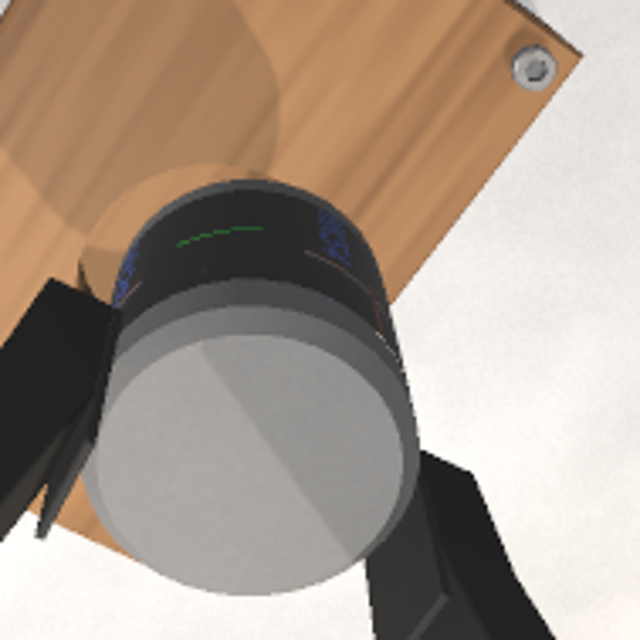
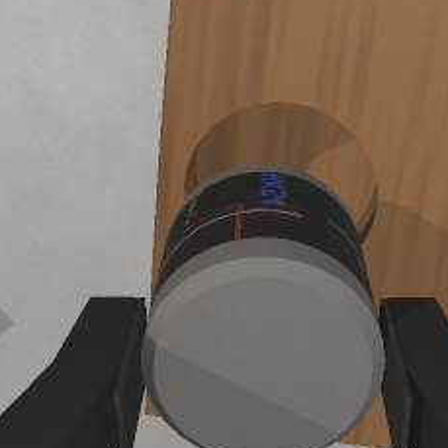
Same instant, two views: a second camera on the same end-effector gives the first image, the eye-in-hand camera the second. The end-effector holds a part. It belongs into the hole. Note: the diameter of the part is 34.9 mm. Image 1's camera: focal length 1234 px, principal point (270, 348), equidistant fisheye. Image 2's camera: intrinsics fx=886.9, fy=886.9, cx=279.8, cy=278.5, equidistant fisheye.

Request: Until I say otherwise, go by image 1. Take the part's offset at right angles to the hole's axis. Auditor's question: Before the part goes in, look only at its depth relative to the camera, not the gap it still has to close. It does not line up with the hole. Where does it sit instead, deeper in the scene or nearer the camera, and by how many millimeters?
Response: Nearer the camera, 3.6 mm
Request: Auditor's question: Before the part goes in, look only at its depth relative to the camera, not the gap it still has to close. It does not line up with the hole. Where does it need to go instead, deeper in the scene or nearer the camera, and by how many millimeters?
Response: Deeper in the scene, 3.6 mm
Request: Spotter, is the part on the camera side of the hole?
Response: Yes
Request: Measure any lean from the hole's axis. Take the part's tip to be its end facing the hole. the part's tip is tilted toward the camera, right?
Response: no
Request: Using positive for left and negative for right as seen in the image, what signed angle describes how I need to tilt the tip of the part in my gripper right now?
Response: 4°
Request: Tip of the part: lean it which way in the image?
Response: Left
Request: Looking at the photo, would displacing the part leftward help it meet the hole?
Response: Yes
